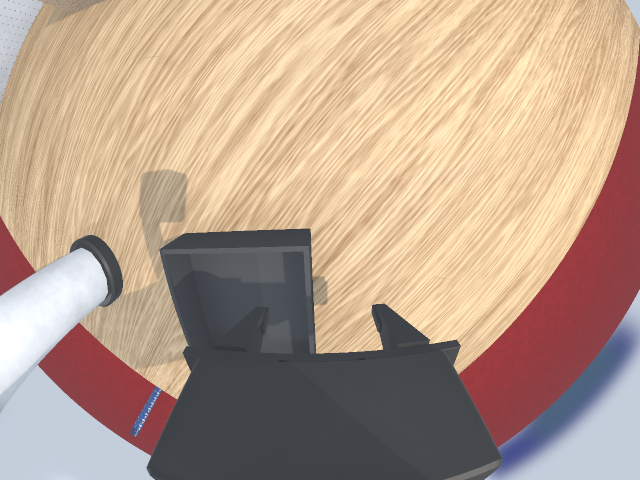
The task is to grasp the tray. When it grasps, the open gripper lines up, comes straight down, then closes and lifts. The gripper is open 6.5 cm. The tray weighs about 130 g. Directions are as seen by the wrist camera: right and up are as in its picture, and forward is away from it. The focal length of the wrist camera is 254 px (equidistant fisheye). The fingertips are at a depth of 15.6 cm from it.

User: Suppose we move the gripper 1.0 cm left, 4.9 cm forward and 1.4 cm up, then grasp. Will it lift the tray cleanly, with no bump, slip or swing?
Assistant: Yes.

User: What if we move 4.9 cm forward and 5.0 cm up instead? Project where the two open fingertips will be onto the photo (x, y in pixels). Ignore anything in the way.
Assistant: (280, 234) and (360, 232)

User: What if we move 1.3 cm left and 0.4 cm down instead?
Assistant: (251, 316) and (351, 315)

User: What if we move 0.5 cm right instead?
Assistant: (277, 311) and (379, 308)

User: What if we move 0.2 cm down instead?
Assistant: (270, 314) and (371, 311)

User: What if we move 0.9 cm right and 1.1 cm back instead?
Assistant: (280, 316) and (389, 312)

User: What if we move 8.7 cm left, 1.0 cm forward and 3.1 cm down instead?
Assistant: (168, 336) and (244, 344)

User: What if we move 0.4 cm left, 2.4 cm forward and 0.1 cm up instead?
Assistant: (270, 300) and (359, 298)

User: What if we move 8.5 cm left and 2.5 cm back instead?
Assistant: (139, 310) and (227, 318)
